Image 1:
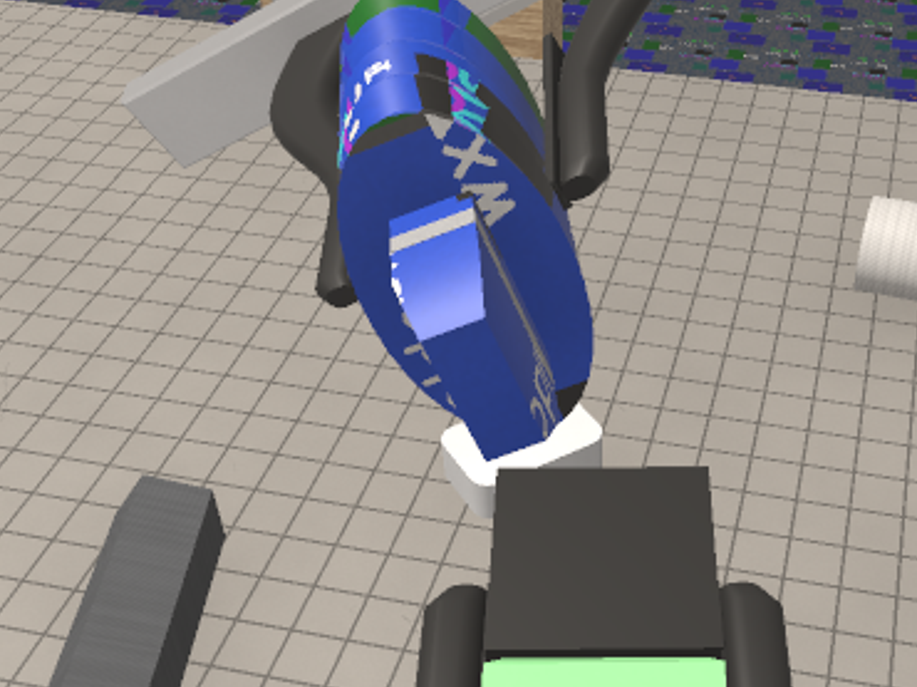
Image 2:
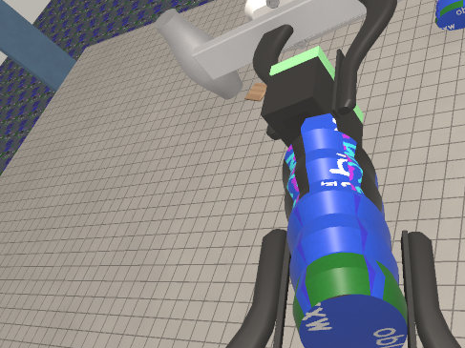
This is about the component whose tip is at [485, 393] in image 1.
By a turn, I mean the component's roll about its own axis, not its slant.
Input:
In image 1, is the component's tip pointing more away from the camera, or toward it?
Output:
toward

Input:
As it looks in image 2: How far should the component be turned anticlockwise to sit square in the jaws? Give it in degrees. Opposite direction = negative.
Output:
-9.9

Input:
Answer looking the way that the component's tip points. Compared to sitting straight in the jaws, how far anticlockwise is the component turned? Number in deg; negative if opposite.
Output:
9.9

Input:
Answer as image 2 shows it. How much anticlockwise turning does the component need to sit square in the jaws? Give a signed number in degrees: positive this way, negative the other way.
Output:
-9.9
